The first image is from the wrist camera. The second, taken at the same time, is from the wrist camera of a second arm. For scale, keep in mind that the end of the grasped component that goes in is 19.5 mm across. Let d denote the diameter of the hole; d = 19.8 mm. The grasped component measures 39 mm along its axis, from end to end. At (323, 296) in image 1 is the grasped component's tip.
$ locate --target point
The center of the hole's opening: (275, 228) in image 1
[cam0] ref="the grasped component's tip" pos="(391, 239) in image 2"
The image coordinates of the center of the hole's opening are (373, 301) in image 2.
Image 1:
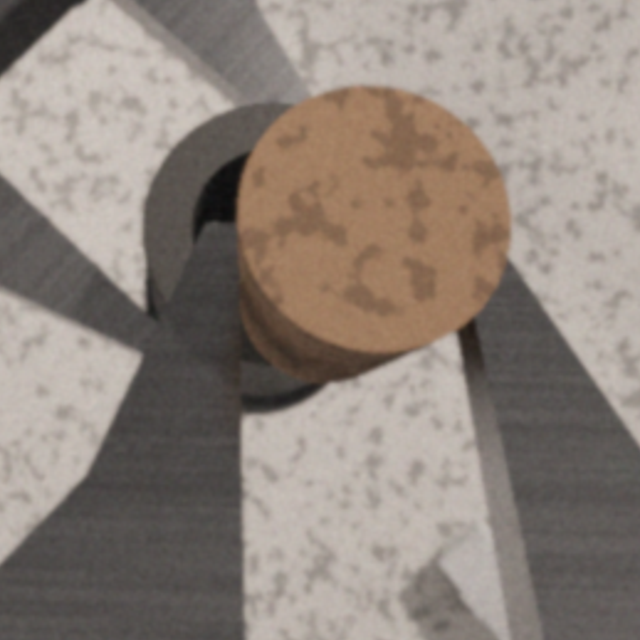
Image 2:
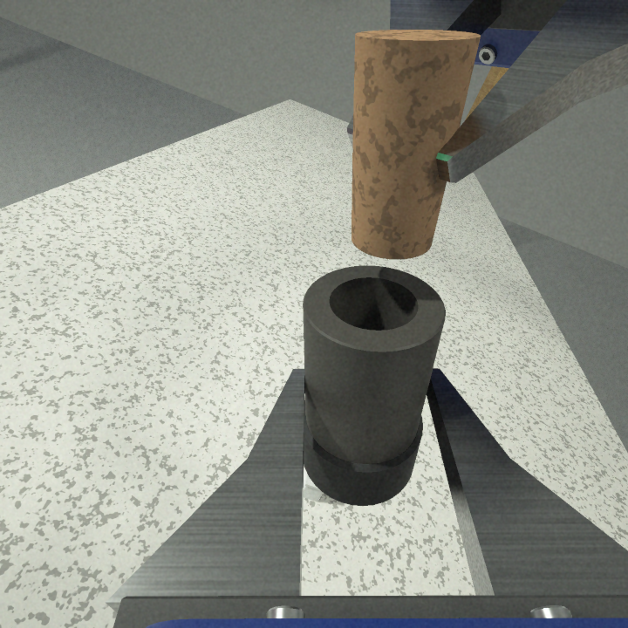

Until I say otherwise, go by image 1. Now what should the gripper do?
Shift the grasped component 0.42 cm left and 0.98 cm up in the image. Then push it straight in.
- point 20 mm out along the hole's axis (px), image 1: (287, 185)
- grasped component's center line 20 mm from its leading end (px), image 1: (345, 260)
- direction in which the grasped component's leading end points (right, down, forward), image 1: [0.02, 0.35, 0.94]
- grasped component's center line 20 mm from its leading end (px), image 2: (402, 147)
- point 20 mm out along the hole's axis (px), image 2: (382, 218)
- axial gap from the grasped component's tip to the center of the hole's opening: 1.04 cm
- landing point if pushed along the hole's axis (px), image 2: (386, 277)
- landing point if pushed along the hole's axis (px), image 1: (313, 311)
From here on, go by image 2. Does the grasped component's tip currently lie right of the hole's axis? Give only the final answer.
yes
